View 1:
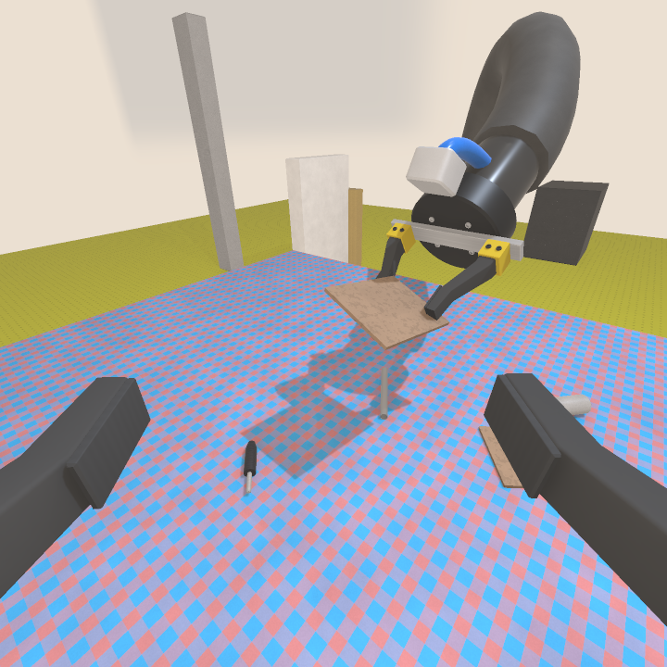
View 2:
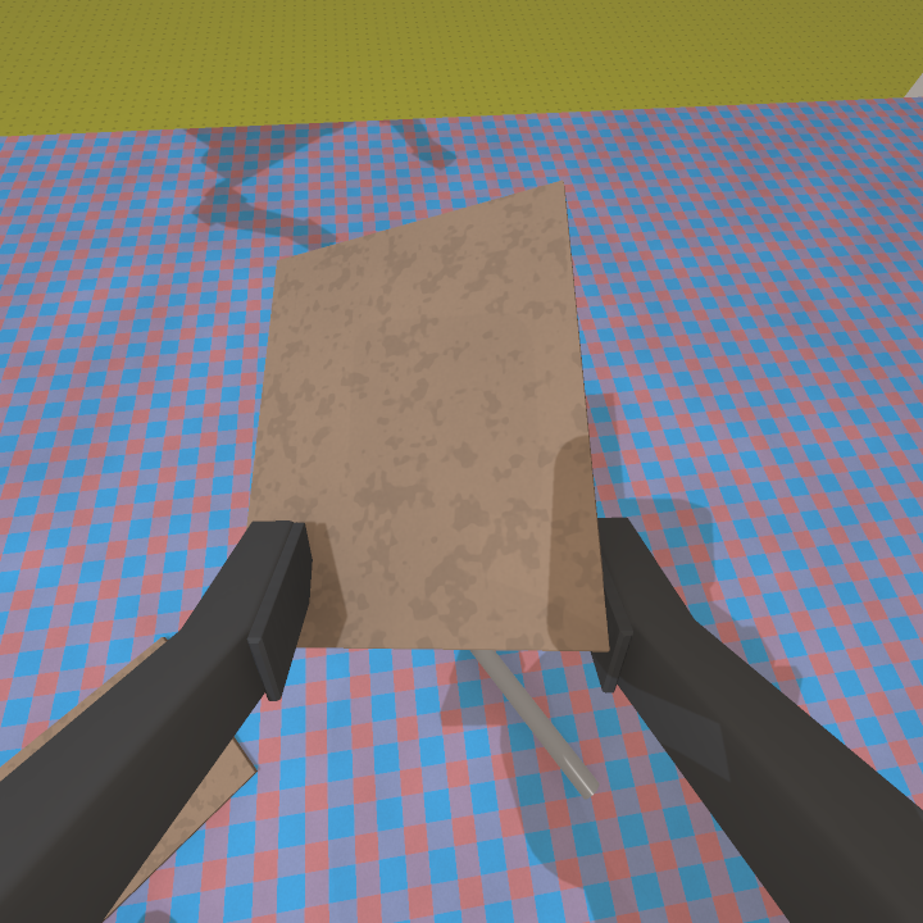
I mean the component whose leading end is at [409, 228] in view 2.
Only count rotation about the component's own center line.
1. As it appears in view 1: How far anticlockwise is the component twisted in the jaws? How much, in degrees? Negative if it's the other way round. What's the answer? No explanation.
-21

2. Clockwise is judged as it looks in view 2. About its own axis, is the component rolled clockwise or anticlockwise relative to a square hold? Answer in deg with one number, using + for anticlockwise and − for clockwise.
21

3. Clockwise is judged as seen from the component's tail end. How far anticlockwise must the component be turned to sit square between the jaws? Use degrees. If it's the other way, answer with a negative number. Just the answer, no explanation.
-21
